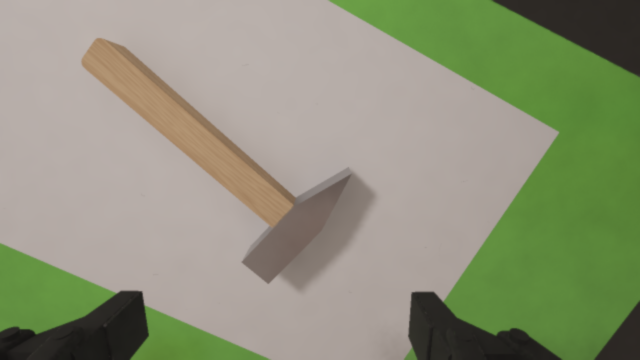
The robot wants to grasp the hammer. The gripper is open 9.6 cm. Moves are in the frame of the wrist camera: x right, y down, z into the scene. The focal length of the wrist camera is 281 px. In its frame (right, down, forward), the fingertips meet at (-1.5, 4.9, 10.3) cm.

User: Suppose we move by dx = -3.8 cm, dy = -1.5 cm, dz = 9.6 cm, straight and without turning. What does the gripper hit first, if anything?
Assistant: Nothing
